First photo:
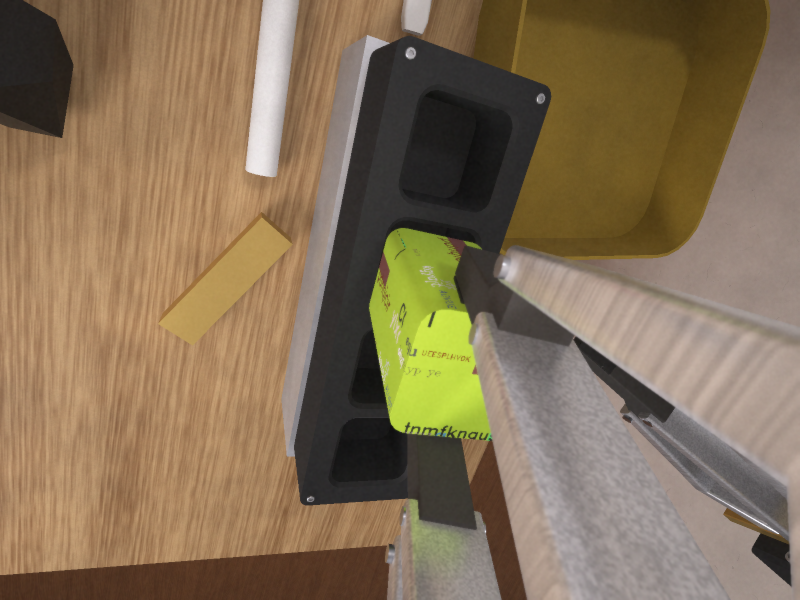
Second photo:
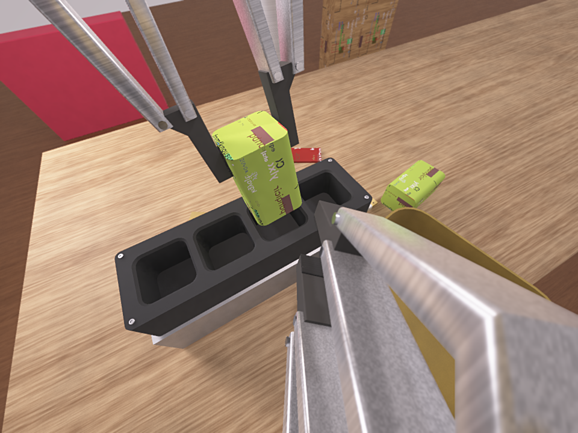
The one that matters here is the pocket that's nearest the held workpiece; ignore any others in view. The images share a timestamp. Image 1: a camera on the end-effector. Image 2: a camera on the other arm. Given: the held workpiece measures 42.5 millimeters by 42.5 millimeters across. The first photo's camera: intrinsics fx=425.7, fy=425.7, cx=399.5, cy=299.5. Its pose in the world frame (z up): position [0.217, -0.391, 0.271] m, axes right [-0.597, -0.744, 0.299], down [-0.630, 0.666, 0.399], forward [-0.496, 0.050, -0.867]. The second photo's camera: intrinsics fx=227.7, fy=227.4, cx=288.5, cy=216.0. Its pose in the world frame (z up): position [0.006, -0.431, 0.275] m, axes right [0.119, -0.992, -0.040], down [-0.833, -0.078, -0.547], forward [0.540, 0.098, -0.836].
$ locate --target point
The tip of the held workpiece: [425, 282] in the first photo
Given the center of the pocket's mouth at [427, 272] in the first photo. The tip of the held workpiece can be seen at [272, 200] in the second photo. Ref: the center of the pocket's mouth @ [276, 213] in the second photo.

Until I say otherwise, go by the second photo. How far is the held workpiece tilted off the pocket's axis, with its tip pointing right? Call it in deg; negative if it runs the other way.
+7
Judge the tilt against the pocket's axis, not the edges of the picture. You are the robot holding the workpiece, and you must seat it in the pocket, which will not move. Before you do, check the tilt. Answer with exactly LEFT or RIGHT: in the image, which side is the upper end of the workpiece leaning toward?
LEFT
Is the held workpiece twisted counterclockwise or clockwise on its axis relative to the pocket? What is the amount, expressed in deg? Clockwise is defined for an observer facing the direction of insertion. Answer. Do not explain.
0°
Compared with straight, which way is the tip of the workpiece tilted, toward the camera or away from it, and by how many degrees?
Toward the camera, 6°
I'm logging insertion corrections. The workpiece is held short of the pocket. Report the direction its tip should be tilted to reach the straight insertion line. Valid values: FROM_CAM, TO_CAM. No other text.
FROM_CAM
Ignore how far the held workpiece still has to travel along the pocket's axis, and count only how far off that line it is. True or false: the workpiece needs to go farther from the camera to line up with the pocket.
False
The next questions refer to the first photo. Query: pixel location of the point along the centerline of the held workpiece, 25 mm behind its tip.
[439, 310]
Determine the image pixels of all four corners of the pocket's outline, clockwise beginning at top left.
[394, 218], [481, 235], [455, 319], [372, 310]
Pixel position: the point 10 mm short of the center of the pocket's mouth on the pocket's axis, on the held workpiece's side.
[435, 280]
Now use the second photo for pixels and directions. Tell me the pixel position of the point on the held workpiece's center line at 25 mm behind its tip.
[265, 180]
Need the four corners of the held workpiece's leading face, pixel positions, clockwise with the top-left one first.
[242, 198], [281, 177], [304, 204], [261, 228]
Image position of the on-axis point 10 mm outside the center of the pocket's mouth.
[275, 207]
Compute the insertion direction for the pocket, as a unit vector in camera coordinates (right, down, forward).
[0.04, 0.55, 0.84]
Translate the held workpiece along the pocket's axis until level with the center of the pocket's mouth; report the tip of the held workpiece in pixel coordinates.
[273, 209]
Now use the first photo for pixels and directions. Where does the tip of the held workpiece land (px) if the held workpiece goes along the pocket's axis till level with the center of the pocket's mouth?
[415, 271]
